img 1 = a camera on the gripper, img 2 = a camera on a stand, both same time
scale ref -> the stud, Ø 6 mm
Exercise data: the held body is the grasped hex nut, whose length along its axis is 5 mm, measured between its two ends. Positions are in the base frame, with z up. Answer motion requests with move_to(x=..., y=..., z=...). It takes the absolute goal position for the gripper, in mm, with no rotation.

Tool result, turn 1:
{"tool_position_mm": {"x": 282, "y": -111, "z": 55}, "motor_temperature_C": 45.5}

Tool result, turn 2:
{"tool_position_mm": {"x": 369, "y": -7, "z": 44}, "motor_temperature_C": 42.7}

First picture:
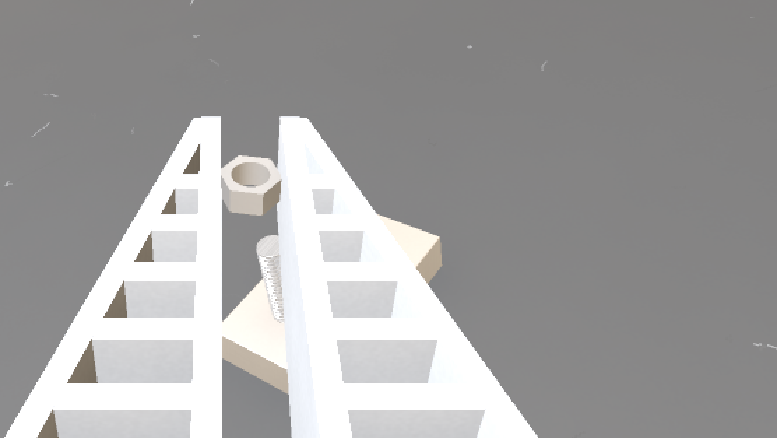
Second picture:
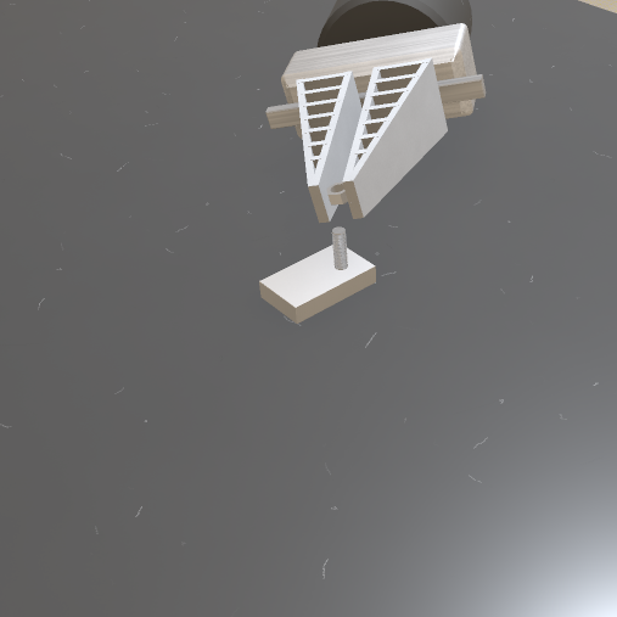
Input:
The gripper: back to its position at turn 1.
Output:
move_to(x=282, y=-111, z=55)
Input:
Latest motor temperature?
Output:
42.7 C
